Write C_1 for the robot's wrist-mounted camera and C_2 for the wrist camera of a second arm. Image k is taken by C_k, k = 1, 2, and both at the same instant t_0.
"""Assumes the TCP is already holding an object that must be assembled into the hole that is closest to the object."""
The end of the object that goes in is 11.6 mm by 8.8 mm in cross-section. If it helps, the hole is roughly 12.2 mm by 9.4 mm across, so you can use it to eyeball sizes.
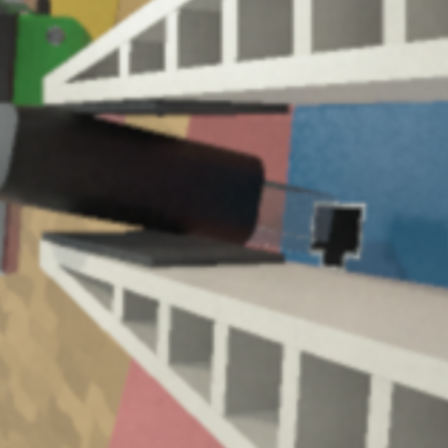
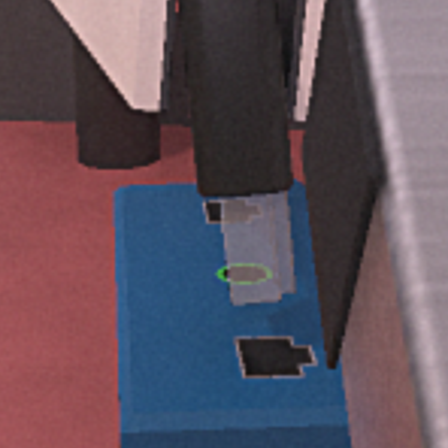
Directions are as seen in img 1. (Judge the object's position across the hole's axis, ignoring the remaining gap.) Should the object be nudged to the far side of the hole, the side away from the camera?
Yes
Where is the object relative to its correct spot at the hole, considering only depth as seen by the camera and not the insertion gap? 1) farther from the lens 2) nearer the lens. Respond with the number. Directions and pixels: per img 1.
2
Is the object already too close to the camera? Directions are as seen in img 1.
Yes
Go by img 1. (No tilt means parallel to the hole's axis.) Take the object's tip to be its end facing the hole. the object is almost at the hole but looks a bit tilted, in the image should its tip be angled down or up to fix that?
its tip should be angled up.
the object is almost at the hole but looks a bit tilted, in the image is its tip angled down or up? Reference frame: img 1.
its tip is angled down.
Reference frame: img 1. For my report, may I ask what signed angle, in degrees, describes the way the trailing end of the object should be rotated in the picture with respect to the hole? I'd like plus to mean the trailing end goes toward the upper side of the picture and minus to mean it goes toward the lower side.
-4°
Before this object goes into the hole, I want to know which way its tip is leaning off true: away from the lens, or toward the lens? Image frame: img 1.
Away from the lens
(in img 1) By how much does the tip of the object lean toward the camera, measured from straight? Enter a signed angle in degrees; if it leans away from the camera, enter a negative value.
-6°
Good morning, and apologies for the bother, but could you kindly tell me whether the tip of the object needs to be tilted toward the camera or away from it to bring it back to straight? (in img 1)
Toward
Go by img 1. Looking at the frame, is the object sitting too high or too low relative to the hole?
Too high
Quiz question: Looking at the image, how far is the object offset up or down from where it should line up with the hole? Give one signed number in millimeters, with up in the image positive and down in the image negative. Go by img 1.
+1.6 mm
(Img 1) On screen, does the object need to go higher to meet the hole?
No
